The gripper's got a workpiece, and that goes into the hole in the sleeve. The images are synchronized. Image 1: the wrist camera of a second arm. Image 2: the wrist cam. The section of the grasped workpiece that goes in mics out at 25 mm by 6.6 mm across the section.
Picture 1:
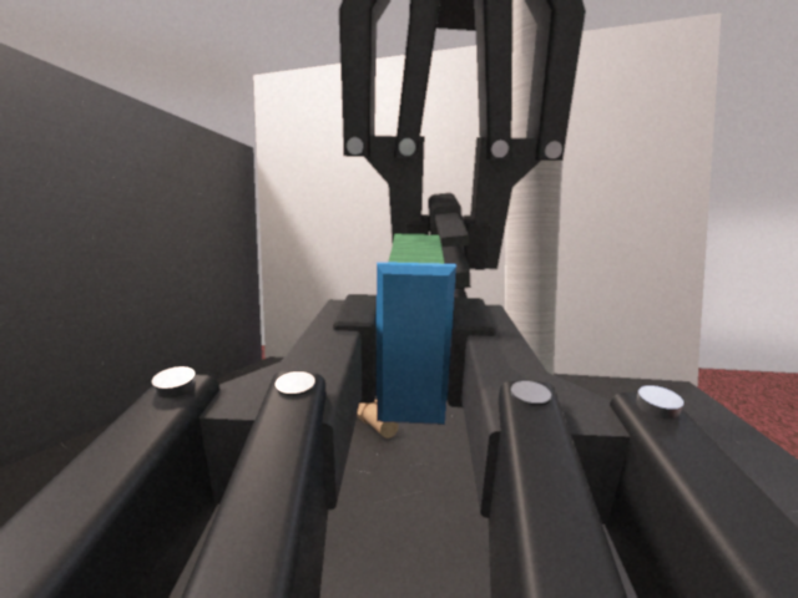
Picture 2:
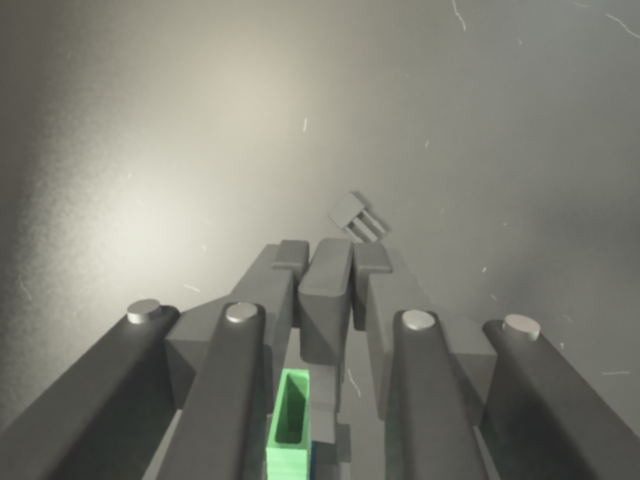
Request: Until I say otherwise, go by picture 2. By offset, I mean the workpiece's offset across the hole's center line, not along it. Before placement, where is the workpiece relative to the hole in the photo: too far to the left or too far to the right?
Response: It's too far to the right.

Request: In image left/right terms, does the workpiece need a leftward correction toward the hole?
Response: Yes

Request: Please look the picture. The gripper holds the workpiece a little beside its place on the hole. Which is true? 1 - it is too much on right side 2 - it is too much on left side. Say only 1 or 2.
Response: 1

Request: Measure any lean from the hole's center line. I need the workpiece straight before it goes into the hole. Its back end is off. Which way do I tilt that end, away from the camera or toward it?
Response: Away from the camera.

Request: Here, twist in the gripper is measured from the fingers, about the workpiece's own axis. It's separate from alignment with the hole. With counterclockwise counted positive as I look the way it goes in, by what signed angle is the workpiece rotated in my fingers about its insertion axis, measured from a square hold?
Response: -7°

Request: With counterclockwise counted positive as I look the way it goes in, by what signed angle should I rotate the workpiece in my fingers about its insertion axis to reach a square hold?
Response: 7°

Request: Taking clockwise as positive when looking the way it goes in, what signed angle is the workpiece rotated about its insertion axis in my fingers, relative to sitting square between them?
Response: 7°

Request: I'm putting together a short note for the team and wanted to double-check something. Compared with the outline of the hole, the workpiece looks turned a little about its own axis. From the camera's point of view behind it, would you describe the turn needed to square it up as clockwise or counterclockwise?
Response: Counterclockwise

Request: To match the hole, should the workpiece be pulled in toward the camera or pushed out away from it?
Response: Pushed out

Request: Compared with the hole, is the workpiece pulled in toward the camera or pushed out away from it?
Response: Pulled in
